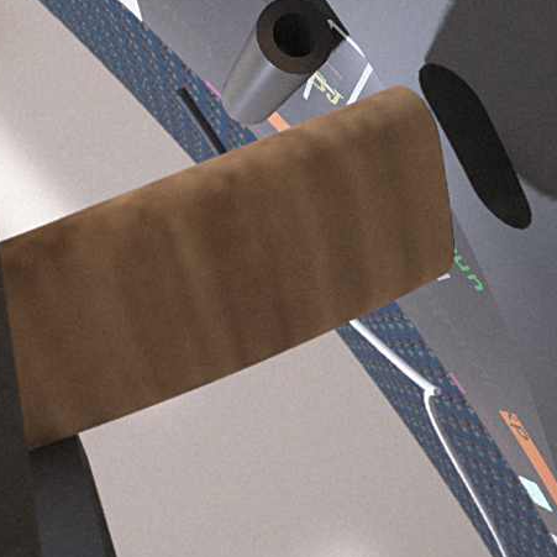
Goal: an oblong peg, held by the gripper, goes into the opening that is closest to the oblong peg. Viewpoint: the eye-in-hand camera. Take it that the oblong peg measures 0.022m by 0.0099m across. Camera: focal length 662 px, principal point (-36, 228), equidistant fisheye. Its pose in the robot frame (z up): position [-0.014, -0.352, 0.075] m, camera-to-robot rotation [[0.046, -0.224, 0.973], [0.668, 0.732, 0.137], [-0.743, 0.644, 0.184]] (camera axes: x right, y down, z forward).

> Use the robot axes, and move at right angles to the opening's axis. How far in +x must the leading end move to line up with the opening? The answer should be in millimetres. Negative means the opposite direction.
-3

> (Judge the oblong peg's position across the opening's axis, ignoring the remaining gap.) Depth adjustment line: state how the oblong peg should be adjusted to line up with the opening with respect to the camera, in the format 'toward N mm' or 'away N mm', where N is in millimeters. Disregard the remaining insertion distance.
toward 3 mm

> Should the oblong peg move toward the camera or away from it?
toward

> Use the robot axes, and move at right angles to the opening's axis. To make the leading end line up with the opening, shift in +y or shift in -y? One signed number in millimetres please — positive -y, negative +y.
0

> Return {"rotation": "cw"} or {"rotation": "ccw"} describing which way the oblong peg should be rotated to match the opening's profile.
{"rotation": "ccw"}

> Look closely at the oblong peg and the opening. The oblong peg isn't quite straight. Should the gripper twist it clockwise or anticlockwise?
anticlockwise

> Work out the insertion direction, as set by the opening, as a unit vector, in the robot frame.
[0.00, 0.00, -1.00]

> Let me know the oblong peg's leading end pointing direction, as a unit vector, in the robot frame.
[-0.01, 0.33, -0.94]

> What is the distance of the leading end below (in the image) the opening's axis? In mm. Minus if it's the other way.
-2

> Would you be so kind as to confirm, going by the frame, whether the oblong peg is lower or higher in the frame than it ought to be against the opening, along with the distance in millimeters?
Higher, 2 mm

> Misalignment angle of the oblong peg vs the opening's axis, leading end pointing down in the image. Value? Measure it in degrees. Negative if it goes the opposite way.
17

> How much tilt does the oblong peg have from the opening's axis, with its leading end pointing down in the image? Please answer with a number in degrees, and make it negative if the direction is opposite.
17

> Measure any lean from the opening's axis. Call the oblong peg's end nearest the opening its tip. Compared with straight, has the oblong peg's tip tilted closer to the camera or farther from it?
Farther from the camera.

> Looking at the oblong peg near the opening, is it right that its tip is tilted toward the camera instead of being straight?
No

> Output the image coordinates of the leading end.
(424, 181)

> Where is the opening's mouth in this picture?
(477, 150)

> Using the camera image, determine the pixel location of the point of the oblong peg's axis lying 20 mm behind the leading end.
(271, 249)

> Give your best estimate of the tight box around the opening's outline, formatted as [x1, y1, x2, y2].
[418, 64, 531, 229]

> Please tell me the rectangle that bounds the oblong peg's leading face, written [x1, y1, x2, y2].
[392, 89, 454, 267]

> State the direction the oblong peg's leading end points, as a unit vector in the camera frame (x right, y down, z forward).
[0.92, -0.36, -0.13]

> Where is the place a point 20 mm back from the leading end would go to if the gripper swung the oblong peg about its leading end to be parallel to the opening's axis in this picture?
(296, 303)

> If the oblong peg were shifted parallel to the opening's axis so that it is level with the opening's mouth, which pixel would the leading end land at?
(459, 144)

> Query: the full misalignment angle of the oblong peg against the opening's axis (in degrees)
20
